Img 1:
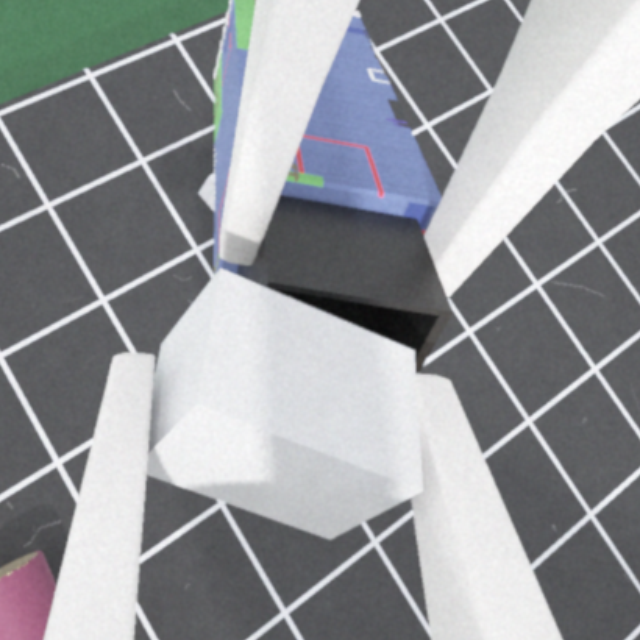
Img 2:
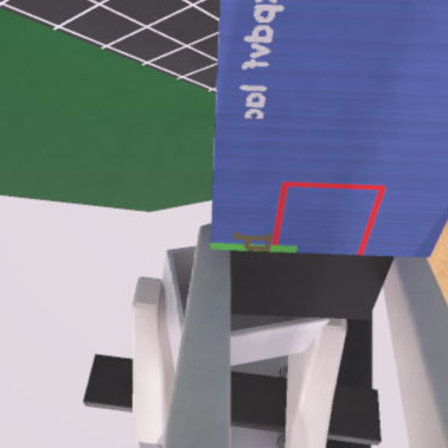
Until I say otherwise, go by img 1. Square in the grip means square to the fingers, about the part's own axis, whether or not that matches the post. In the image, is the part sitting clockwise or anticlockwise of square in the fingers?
clockwise
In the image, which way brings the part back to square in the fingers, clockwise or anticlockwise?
anticlockwise
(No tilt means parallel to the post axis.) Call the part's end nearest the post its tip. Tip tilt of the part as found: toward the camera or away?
As found, the tip is tilted 8° toward the camera.
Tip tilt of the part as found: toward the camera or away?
As found, the tip is tilted 8° toward the camera.
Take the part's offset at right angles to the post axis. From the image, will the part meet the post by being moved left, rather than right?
No
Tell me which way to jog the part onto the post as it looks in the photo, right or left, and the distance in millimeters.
Right, 8.4 millimeters
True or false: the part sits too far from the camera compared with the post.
False
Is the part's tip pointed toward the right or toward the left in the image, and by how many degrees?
Toward the right, 9°
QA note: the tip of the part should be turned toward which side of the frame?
Left
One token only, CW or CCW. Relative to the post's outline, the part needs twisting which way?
CCW
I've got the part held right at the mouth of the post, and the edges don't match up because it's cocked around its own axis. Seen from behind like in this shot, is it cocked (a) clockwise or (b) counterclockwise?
a
